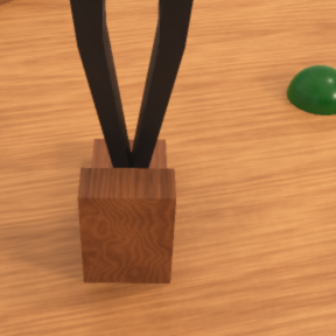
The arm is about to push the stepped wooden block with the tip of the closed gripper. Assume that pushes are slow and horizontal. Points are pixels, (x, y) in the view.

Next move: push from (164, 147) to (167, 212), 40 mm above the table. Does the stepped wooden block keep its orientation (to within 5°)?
No

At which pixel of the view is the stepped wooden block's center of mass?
(128, 209)

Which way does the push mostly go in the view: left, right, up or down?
down
